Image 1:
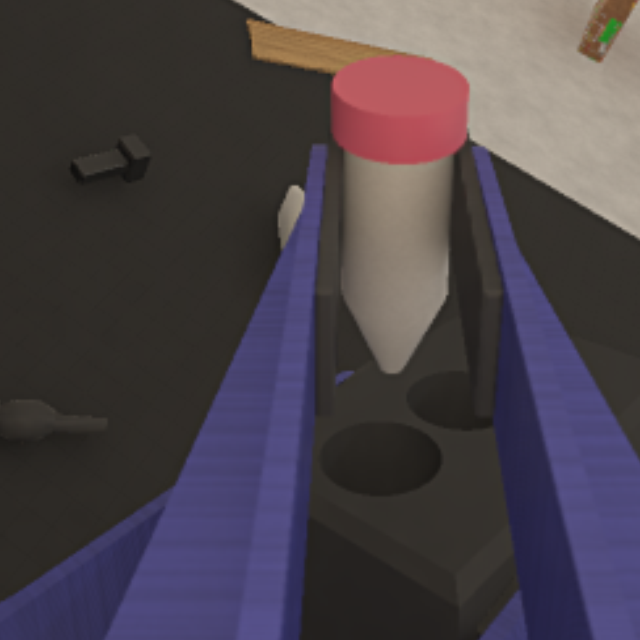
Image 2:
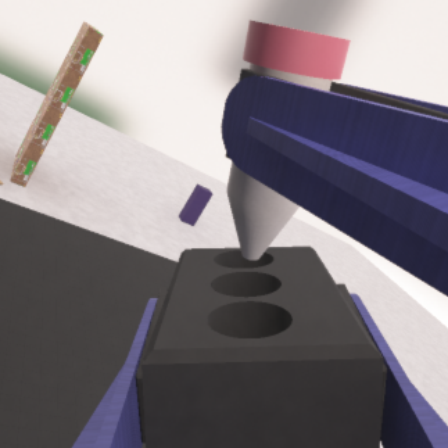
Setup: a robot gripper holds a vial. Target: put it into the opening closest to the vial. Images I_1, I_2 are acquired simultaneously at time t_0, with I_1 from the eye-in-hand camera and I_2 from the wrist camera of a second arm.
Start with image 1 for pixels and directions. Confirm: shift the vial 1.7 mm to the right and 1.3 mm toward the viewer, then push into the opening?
Not yet. That move goes the wrong way. Tilt the vial's tail end 16° away from the viewer, pivoting on its leading end. Shift the vial 1.7 mm to the left and 1.3 mm toward the viewer. Then push it straight in.
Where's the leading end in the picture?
(391, 364)
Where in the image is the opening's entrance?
(380, 456)
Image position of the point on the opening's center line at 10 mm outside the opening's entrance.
(381, 397)
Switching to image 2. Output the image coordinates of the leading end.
(250, 255)
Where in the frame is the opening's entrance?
(249, 318)
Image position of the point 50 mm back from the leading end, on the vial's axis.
(297, 40)
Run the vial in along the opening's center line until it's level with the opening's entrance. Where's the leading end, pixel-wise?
(251, 314)
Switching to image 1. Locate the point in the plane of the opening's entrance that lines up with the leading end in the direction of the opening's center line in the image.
(391, 451)
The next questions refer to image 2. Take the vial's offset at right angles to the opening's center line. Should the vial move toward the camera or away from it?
toward
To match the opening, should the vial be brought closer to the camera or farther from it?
Closer
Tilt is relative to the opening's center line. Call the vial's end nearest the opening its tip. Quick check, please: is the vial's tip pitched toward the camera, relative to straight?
No
